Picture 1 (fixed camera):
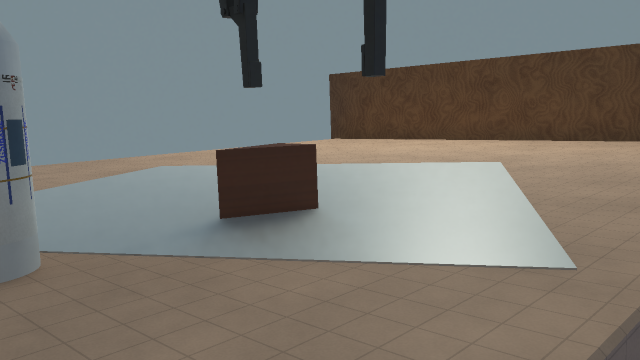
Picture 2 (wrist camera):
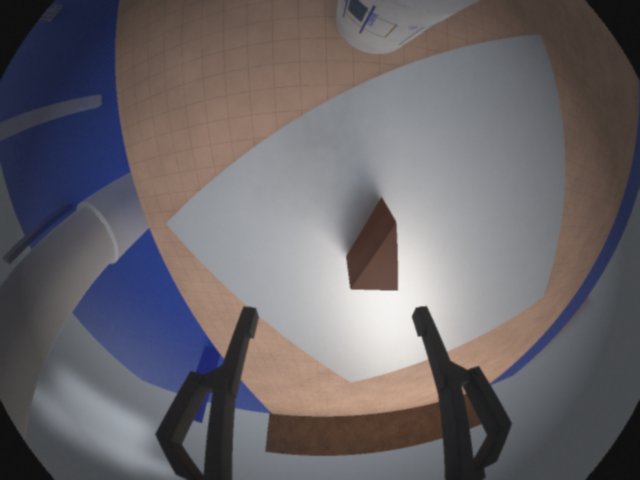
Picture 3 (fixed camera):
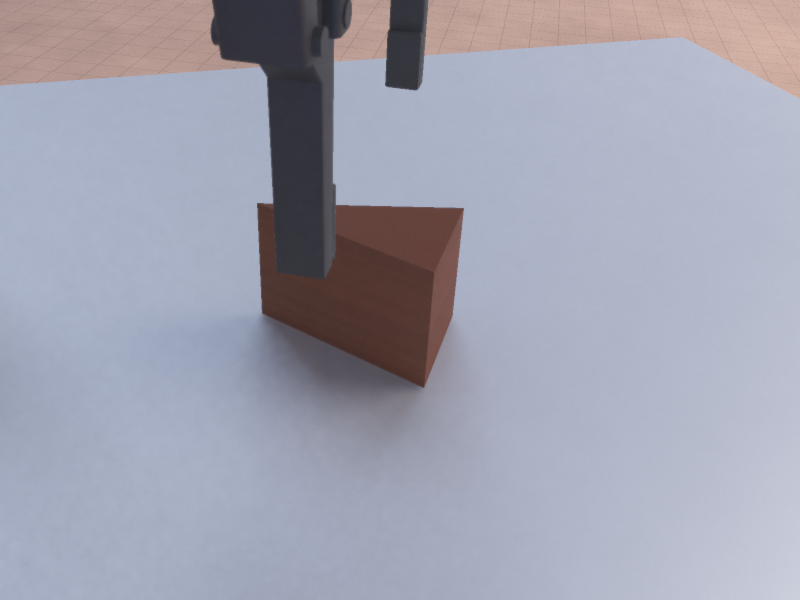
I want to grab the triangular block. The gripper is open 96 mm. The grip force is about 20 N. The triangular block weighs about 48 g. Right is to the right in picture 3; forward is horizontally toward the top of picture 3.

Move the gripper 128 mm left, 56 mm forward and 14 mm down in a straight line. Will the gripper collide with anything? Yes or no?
No
